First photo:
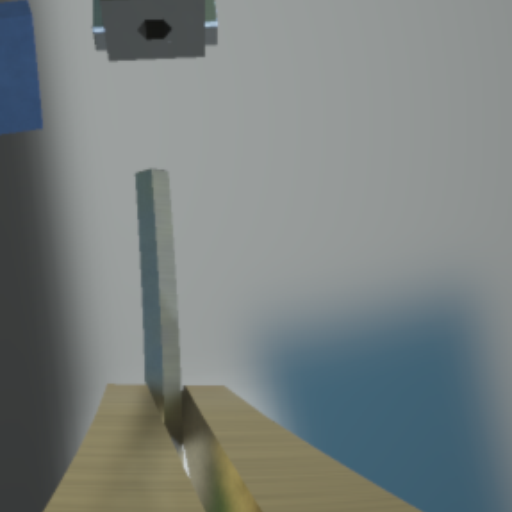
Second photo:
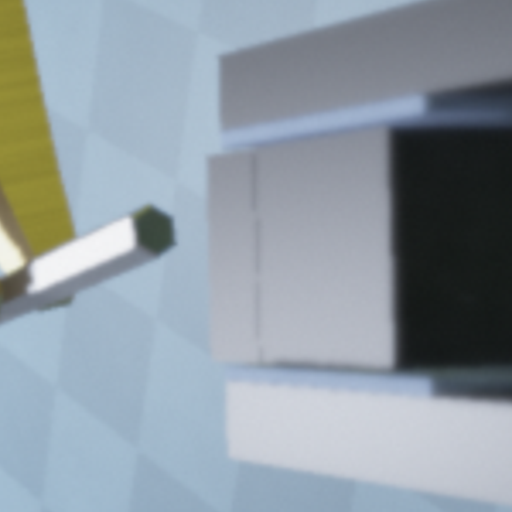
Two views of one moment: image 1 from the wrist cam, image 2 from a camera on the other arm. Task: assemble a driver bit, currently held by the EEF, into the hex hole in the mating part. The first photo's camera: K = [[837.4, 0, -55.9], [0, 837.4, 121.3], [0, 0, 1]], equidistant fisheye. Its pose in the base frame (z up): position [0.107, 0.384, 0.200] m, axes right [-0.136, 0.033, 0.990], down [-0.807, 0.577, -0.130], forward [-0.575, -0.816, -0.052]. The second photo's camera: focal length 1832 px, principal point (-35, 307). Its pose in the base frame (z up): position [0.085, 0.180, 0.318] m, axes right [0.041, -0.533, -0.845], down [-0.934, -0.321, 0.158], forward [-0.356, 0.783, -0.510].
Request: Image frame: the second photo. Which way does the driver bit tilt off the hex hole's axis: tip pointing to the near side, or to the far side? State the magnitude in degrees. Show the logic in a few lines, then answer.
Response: Tip at (154, 230)
30 mm back along its center line: (17, 292)
If it were straight, that would be at (29, 241)
The difference has a component of 16.4 px to the near side
At about 9.0 px/mm, that's 16.4 / 9.0 = 1.8 mm
Its rear end leans asin(1.8 / 30) = 3° that way, so its tip points to the far side
Answer: 3° to the far side

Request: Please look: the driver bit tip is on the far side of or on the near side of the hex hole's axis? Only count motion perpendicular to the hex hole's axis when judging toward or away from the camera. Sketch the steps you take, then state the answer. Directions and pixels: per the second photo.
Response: The second photo: tip at (154, 230), hex hole at (302, 255)
The first photo: tip at (151, 174), hex hole at (154, 29)
Let g be the gap along the axis, d the offset away from the second photo's camera, and s the offset downward in the second photo
s ≈ -2.8 mm
In the second photo it looks 12.7 mm out along the axis: 0.5 g - 0.86 d - 0.02 s = 12.7
In the first photo it looks 19.0 mm out along the axis: 0.77 g - 0.01 d + 0.64 s = 19.0
Solving: g = 27.0 mm, d = 1.0 mm
Answer: far side

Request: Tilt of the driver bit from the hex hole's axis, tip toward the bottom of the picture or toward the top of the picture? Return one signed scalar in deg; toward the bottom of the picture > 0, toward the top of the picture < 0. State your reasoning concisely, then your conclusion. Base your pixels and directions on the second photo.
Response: Tip at (154, 230)
30 mm back along its center line: (17, 292)
If it were straight, that would be at (29, 241)
The difference has a component of 50.3 px toward the bottom of the picture
At about 9.67 px/mm, that's 50.3 / 9.67 = 5.2 mm
Its rear end leans asin(5.2 / 30) = 10° that way, so its tip points toward the top of the picture
Answer: -10

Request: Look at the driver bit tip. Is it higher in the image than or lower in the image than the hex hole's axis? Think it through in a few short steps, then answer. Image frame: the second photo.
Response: Tip at (154, 230), hex hole at (302, 255)
Gap along the axis ≈ 27.1 mm
Pushed straight in, it lands at (313, 216)
Its miss has a component of 38.1 px toward the top of the picture
Scale that way ≈ 13.47 px/mm
Offset = 38.1 / 13.47 = 2.8 mm
Answer: higher
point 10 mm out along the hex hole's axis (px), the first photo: (156, 82)
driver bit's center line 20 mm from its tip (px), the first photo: (160, 323)
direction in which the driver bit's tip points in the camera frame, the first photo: [0.02, -0.91, 0.40]
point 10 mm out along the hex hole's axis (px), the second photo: (238, 258)
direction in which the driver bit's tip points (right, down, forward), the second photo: [0.38, -0.18, -0.91]
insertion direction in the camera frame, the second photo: [0.34, 0.00, -0.94]
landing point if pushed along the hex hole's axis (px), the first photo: (147, 17)
